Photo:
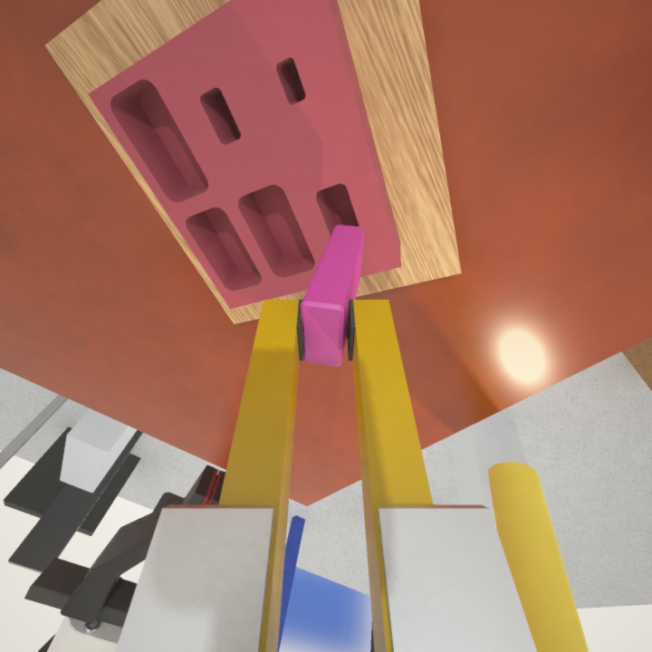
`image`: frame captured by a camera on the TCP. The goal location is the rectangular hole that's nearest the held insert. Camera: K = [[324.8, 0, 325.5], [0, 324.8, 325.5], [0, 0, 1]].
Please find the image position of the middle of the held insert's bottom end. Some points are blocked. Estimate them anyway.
(348, 252)
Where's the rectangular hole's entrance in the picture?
(339, 215)
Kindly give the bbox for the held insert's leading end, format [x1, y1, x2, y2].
[335, 226, 362, 276]
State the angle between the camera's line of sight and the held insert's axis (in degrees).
27 degrees
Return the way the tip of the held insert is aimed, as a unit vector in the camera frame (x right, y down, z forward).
[0.19, -0.62, 0.76]
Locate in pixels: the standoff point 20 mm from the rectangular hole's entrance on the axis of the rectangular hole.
(333, 230)
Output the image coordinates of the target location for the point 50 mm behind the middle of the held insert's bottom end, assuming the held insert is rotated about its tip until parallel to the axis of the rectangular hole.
(333, 309)
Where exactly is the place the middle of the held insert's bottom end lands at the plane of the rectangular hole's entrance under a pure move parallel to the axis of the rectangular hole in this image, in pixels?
(353, 233)
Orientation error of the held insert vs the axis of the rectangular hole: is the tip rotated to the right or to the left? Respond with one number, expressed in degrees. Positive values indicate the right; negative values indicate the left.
1
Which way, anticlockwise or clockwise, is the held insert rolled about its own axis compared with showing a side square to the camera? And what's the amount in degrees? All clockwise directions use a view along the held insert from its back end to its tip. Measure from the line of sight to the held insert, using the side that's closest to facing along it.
anticlockwise, 13 degrees
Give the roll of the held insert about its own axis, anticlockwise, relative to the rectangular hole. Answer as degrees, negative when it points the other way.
-22
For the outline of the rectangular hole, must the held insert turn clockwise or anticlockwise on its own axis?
anticlockwise
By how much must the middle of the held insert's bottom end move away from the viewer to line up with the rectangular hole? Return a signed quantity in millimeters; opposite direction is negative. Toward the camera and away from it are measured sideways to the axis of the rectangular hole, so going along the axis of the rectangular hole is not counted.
-7.4
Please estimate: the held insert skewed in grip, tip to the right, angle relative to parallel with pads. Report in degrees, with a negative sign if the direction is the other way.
11
